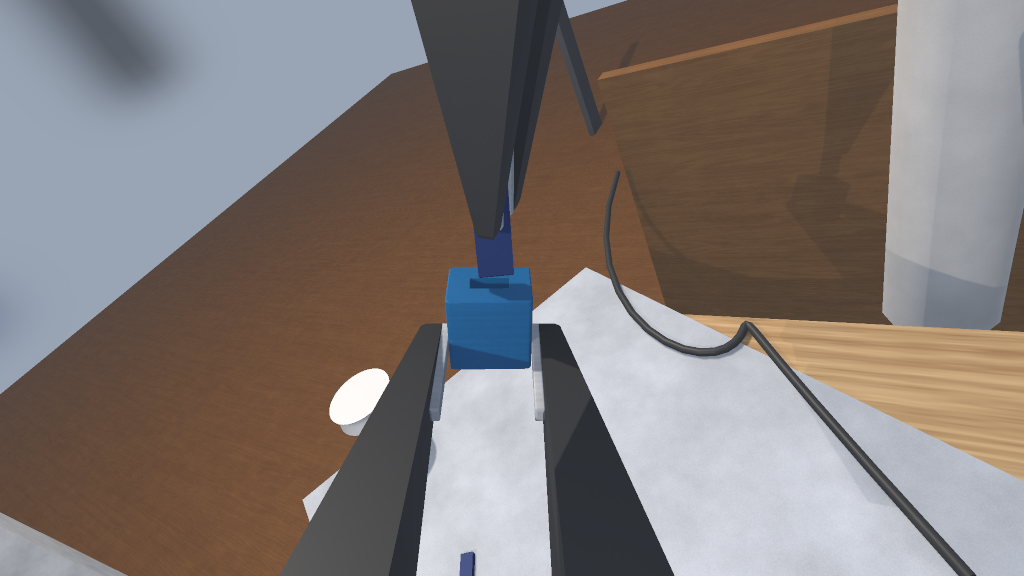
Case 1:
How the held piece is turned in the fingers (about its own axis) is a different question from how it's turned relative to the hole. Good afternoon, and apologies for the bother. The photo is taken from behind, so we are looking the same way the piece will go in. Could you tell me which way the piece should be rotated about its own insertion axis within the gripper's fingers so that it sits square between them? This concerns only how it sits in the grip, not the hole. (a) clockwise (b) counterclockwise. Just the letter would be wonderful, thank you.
a

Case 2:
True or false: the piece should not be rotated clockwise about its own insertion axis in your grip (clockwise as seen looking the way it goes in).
False

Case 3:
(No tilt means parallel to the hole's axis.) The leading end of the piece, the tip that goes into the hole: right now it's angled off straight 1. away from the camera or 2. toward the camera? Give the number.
2

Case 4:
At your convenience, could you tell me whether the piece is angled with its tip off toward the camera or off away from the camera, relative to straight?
Toward

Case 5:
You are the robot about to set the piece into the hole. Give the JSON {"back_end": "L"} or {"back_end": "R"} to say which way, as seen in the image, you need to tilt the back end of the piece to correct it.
{"back_end": "R"}

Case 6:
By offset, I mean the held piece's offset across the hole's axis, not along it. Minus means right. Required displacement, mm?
1.9 mm

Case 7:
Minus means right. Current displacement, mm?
-1.9 mm
